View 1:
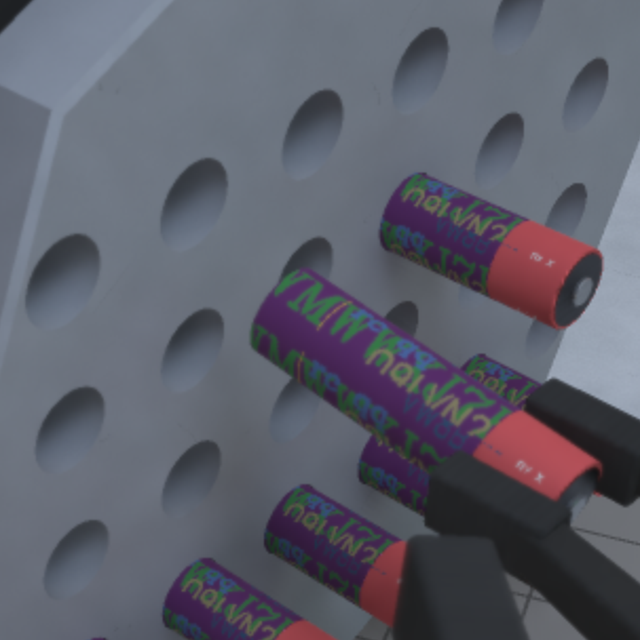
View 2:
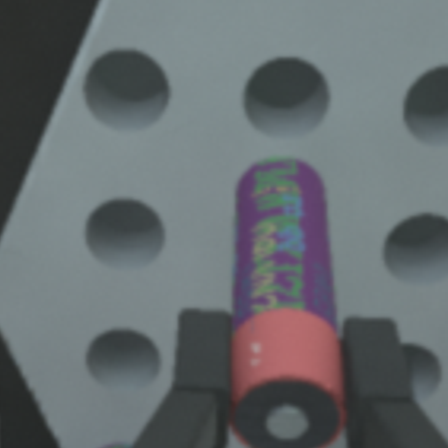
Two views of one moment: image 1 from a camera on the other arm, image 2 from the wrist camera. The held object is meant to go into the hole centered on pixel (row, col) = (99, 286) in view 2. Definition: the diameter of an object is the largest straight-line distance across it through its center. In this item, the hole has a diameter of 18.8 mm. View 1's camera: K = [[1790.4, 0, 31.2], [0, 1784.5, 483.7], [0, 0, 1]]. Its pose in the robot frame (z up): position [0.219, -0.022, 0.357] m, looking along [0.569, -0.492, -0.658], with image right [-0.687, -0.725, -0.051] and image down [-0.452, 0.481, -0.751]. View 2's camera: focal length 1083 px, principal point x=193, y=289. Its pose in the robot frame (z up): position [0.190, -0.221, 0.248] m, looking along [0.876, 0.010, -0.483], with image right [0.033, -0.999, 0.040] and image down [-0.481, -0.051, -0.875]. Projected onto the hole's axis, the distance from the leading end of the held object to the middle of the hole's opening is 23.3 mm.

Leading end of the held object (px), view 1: x=281, y=309
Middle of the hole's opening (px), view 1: x=194, y=205
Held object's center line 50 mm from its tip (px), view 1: x=497, y=458
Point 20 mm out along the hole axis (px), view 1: x=275, y=244
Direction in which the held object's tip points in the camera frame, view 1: [-0.68, -0.56, 0.47]
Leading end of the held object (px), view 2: x=280, y=194
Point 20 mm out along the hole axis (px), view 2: x=290, y=131
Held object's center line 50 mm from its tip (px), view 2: x=285, y=356
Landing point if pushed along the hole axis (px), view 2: x=276, y=152
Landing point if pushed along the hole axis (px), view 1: x=189, y=261
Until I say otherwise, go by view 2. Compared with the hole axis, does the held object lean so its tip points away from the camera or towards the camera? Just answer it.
Towards
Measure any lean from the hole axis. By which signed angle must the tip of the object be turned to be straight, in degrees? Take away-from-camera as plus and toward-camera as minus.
+8.3°
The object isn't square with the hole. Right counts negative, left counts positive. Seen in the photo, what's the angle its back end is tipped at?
2.0°
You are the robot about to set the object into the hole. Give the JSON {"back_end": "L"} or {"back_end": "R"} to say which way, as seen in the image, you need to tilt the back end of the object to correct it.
{"back_end": "R"}
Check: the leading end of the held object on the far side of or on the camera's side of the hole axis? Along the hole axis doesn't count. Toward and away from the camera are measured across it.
Far side
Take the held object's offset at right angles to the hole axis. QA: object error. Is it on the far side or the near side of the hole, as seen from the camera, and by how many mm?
Far side, 11.9 mm
